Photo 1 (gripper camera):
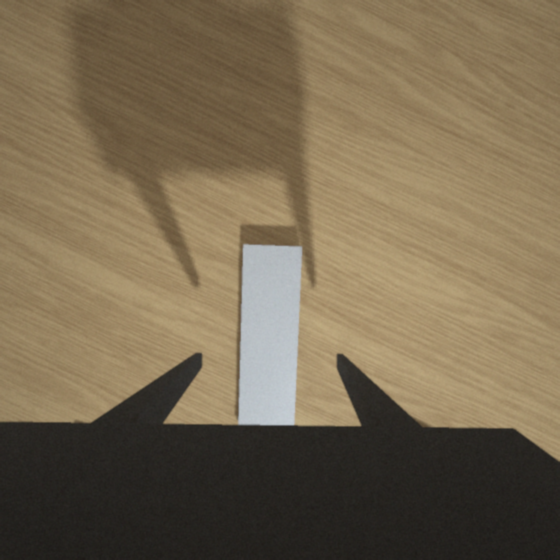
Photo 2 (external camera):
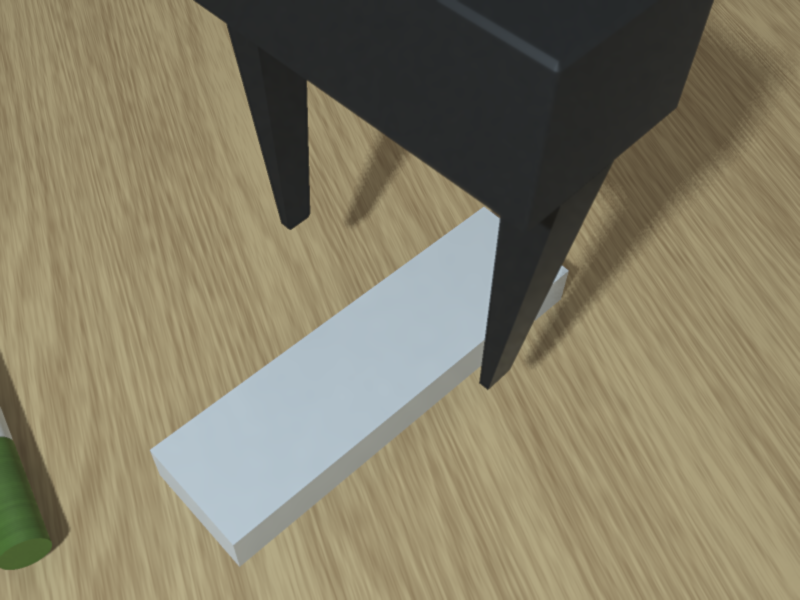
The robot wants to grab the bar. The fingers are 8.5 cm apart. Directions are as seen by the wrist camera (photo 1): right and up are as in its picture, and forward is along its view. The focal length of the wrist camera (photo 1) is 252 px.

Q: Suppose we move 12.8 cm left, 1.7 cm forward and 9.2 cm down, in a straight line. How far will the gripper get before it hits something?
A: All the way
